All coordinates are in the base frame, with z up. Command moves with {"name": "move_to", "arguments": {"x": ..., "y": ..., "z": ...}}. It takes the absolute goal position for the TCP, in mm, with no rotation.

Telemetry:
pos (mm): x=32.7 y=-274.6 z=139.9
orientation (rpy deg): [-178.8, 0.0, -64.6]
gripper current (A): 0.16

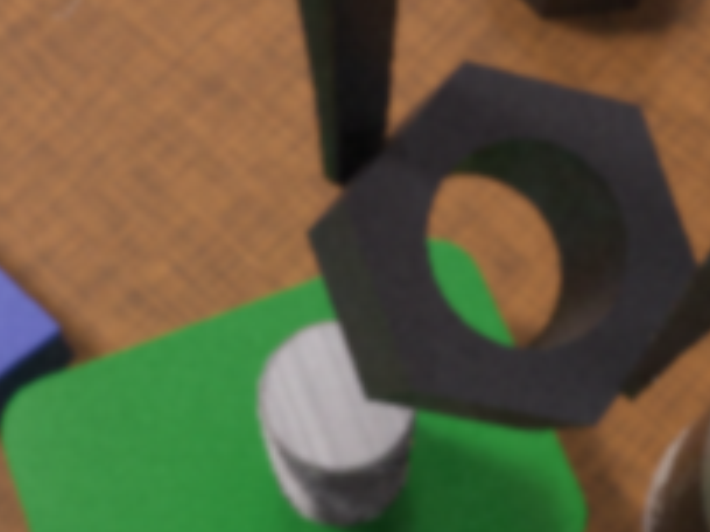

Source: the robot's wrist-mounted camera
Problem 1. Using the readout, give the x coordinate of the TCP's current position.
32.7
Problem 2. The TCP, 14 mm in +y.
{"name": "move_to", "arguments": {"x": 32.7, "y": -260.6, "z": 139.9}}
